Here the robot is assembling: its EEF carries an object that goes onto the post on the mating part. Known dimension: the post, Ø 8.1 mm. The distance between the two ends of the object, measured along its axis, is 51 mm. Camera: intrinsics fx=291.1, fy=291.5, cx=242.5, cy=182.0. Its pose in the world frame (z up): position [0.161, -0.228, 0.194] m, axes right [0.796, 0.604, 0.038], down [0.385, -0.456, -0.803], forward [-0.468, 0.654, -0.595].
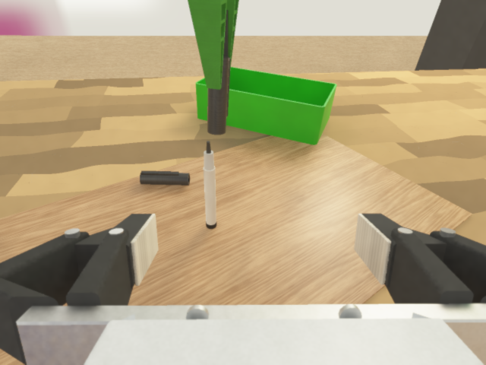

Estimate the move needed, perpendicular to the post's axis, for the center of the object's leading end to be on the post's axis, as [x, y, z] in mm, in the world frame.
[-4.5, -4.4, 0.0]

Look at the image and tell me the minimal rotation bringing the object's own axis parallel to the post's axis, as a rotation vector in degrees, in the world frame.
[7, 3, 0]

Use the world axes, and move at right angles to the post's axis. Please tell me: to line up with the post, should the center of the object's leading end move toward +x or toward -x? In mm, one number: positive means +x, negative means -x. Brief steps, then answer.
Move to the right ≈ -6.3 mm, along [0.73, 0.68, 0.00]
Move away from the viewer ≈ -0.2 mm, along [-0.68, 0.73, 0.00]
x: -6.3 × 0.73 + -0.2 × -0.68 = -4.5 mm
Answer: -4.5

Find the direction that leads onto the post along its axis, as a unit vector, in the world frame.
[0.00, 0.00, -1.00]

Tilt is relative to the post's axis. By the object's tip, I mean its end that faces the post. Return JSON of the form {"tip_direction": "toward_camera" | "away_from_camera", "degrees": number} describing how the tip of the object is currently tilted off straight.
{"tip_direction": "toward_camera", "degrees": 7}
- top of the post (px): (208, 141)
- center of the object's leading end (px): (216, 131)
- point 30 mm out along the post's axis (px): (206, 102)
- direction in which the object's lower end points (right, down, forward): [-0.07, 0.87, 0.49]
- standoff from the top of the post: 8.0 mm
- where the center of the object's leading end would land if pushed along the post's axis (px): (216, 141)
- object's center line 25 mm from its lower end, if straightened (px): (215, 98)
